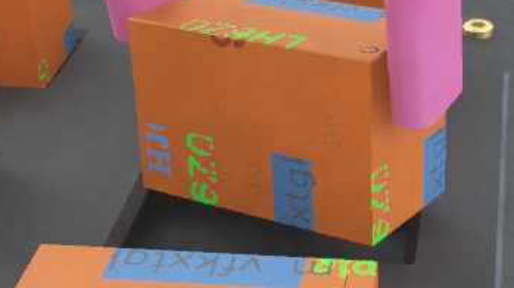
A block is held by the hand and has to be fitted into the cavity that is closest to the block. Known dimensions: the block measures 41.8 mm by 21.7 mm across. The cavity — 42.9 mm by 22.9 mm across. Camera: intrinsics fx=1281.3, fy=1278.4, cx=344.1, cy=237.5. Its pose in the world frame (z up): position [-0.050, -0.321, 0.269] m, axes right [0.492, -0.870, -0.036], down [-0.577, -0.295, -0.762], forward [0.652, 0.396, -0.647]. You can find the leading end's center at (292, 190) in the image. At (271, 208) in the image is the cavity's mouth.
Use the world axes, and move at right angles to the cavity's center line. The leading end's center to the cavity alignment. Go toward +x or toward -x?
-x
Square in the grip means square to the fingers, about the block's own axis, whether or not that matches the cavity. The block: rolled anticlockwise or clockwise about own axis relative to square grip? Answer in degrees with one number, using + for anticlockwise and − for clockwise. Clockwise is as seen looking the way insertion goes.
-1
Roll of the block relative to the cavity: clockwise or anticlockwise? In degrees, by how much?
25 deg clockwise
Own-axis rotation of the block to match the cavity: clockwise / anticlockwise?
anticlockwise
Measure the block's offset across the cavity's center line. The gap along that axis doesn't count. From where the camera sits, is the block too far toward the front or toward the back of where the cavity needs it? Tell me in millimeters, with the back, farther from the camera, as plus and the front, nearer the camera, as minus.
+1.1 mm
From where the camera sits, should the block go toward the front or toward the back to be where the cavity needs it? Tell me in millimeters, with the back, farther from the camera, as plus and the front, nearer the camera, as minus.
-1.1 mm
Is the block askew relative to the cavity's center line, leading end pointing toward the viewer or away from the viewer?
toward
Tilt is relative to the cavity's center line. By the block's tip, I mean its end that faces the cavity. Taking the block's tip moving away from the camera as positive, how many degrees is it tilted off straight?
-7°
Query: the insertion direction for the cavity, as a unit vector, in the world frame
[-0.11, -0.05, -0.99]
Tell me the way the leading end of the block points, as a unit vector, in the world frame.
[-0.22, -0.10, -0.97]
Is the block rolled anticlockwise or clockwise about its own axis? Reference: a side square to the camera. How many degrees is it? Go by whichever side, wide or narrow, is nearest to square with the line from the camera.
35 deg clockwise
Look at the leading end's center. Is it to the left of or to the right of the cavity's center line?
right
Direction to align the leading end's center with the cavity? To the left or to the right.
left
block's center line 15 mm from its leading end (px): (289, 99)
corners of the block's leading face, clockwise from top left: (144, 188), (226, 142), (444, 192), (372, 247)
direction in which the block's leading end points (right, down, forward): [0.02, 0.89, 0.45]
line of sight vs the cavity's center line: 58 deg
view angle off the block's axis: 66 deg
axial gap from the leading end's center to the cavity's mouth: 2.5 mm
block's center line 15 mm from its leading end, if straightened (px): (288, 104)
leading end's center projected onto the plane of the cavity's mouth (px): (293, 203)
